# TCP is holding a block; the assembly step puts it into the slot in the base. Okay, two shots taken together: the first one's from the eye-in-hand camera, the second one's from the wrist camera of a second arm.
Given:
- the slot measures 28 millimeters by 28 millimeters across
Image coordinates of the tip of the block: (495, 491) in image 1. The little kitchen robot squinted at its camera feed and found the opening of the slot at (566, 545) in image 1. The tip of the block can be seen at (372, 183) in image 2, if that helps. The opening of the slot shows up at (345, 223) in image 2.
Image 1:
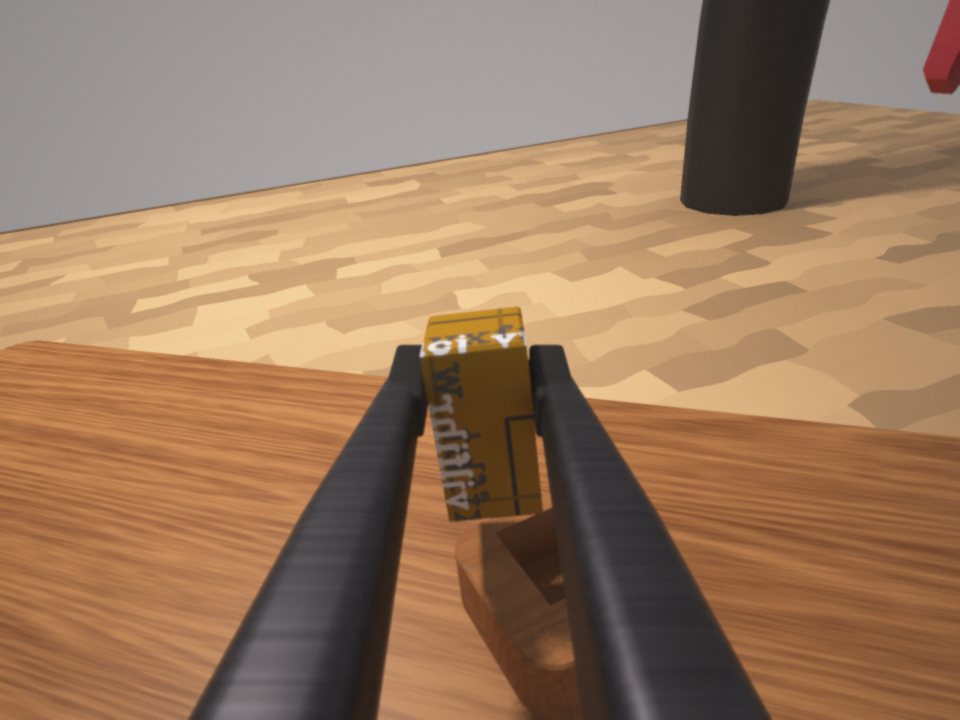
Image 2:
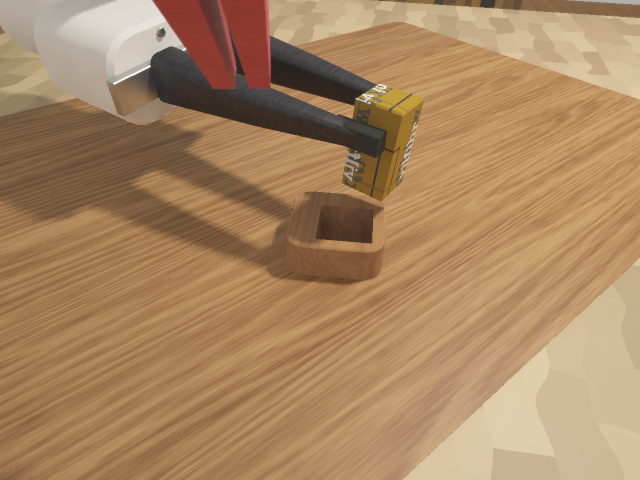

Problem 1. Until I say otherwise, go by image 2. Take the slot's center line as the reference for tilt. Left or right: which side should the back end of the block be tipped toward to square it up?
Left
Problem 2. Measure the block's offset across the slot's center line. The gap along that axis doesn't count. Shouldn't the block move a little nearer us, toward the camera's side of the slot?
Yes
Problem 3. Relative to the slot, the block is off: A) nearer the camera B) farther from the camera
B
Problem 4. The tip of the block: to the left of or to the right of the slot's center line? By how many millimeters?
11.7 mm right
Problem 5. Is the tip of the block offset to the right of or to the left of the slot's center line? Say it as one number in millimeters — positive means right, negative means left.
11.7
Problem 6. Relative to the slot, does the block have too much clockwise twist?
Yes.
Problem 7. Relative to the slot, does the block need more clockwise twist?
No.
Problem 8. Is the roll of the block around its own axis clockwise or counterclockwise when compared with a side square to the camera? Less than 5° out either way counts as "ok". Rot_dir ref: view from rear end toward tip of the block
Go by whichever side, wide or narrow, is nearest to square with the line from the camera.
Clockwise
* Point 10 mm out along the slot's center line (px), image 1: (565, 517)
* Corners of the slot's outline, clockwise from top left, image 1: (494, 532), (579, 495), (642, 558), (550, 605)
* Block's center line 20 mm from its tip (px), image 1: (486, 425)
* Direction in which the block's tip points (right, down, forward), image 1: [0.12, 0.90, 0.42]
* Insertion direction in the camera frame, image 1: [0.08, 0.87, 0.49]
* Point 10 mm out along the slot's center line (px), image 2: (346, 207)
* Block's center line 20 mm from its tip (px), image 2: (379, 149)
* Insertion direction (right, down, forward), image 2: [-0.01, 0.75, 0.66]
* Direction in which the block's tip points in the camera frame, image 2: [-0.10, 0.74, 0.66]
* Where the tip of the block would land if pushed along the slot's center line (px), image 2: (369, 209)
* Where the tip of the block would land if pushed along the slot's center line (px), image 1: (499, 537)
